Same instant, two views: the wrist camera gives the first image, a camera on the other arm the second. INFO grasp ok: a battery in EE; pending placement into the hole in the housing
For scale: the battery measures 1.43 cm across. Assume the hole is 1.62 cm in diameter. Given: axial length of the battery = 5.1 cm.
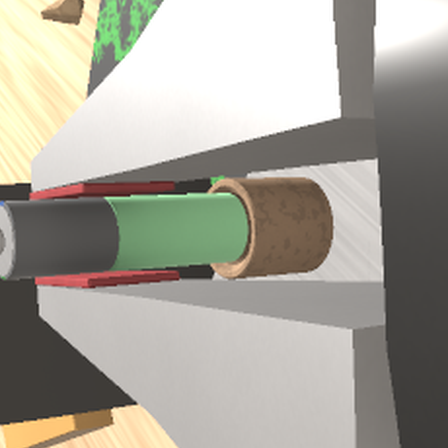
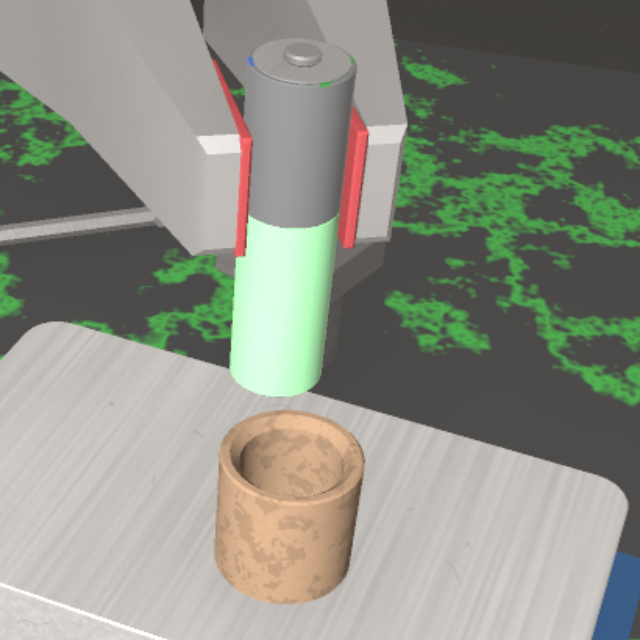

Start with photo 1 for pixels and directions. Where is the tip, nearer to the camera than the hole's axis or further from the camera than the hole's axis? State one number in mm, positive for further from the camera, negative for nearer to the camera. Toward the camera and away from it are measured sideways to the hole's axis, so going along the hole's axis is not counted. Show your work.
Photo 1: tip at [229, 227], hole at [226, 229]
Photo 2: tip at [275, 370], hole at [292, 454]
Let g be the gap along the axis, d the offset away from photo 1's camera, and s the offset downward in photo 1
s ≈ -0.3 mm
In photo 1 it looks -0.7 mm out along the axis: 0.83 g + 0.56 d = -0.7
In photo 2 it looks 12.7 mm out along the axis: 0.76 g - 0.61 d + 0.2 s = 12.7
Solving: g = 7.2 mm, d = -11.9 mm
=> -11.9
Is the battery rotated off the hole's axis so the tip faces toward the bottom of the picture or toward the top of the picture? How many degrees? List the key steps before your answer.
Tip at [229, 227]
30 mm back along its center line: [99, 234]
If it were straight, that would be at [99, 234]
The difference has a component of 0.0 px toward the top of the picture
At about 5.26 px/mm, that's 0.0 / 5.26 = 0.0 mm
Its back end leans asin(0.0 / 30) = 0° that way
=> 0°
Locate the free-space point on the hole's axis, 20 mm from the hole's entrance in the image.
[147, 233]
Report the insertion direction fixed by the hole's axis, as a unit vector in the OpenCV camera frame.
[0.86, -0.07, 0.50]
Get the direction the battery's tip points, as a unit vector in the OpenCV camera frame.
[0.86, -0.07, 0.50]
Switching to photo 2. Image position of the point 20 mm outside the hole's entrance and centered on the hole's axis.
[303, 348]
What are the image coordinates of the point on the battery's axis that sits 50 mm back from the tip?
[302, 59]
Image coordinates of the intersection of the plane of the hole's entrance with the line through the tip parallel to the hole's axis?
[272, 406]
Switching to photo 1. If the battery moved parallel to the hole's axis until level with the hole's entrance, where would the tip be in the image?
[257, 225]
